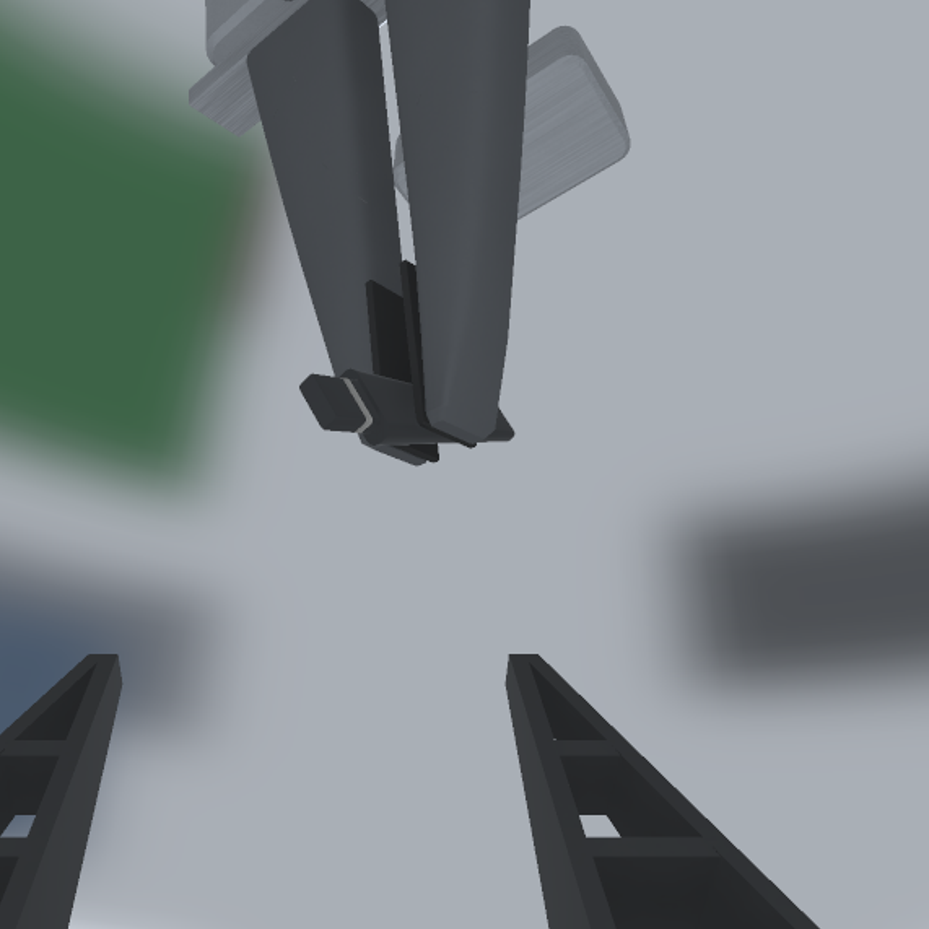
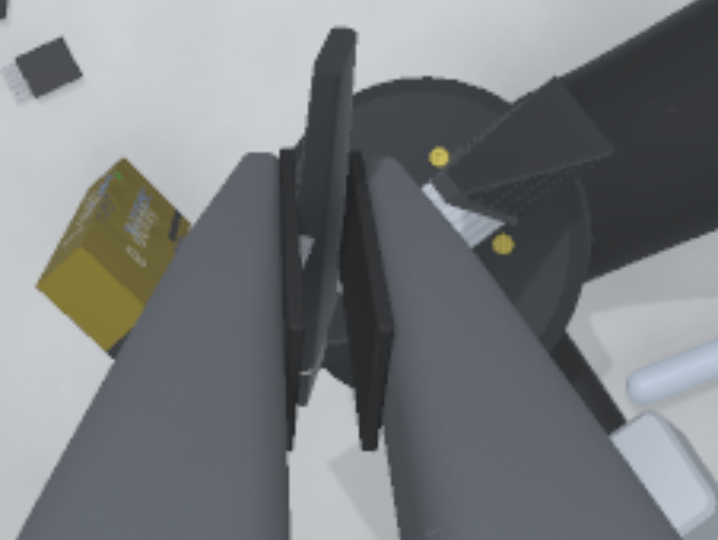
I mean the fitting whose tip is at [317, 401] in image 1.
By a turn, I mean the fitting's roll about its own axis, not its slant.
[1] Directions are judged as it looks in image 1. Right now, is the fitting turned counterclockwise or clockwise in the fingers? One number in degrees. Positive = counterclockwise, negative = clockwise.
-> 18
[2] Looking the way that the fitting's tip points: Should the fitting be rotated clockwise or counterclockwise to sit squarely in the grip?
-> Counterclockwise
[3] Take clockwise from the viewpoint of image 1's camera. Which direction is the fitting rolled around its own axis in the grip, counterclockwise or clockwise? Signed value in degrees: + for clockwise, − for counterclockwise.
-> -18
